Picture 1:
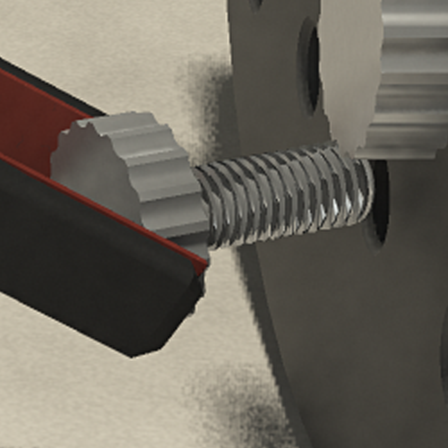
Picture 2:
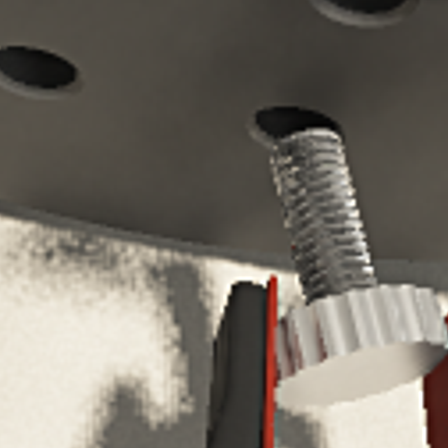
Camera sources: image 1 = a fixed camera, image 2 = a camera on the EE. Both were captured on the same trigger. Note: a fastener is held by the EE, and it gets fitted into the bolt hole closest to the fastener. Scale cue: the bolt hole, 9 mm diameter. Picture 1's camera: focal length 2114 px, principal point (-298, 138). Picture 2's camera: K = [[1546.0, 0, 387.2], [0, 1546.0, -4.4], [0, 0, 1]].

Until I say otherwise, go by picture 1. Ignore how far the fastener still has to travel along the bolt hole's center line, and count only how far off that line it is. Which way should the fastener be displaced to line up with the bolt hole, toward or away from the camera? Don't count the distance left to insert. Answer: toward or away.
away

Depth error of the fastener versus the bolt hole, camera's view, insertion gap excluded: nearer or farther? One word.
nearer

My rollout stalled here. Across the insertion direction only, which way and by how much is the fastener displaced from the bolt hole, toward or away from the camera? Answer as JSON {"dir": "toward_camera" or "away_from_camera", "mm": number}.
{"dir": "toward_camera", "mm": 2}

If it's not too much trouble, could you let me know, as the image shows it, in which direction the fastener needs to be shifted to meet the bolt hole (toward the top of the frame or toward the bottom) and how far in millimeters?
Toward the bottom of the frame, 1 mm

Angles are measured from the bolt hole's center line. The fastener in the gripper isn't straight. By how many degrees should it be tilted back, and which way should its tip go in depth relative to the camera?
18°, tip toward the camera

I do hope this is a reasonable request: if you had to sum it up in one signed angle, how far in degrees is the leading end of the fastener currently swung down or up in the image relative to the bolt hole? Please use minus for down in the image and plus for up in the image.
+9°
